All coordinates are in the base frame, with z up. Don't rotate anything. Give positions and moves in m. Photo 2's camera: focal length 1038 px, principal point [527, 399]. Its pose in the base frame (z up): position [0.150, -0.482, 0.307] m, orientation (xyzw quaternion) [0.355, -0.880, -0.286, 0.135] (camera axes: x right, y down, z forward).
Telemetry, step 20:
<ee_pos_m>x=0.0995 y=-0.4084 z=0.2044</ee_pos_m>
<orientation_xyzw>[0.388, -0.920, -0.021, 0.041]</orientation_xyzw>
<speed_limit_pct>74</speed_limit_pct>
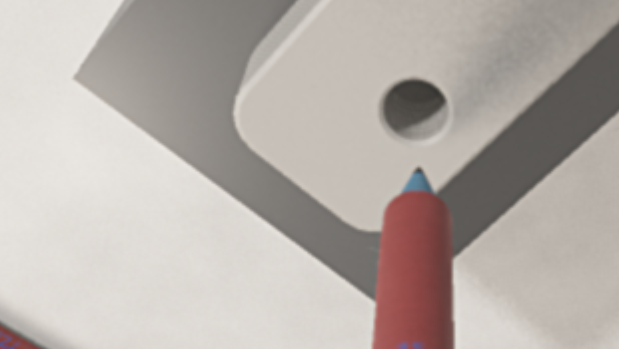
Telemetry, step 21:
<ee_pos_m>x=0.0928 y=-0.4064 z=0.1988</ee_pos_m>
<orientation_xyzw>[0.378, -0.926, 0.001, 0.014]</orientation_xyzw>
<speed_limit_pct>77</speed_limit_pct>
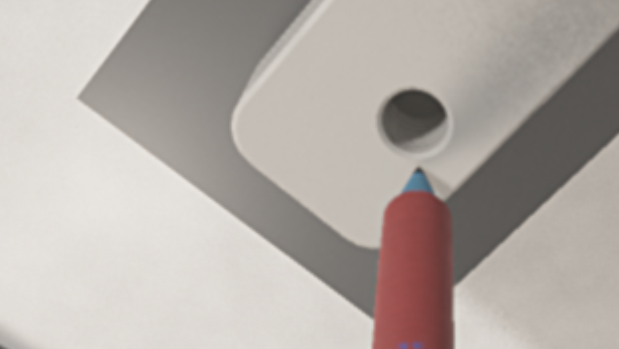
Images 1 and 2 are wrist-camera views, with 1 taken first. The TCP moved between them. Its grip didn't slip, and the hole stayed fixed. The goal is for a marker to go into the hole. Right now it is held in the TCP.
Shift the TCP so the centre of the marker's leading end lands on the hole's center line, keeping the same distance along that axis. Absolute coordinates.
x=0.0998 y=-0.4131 z=0.1988
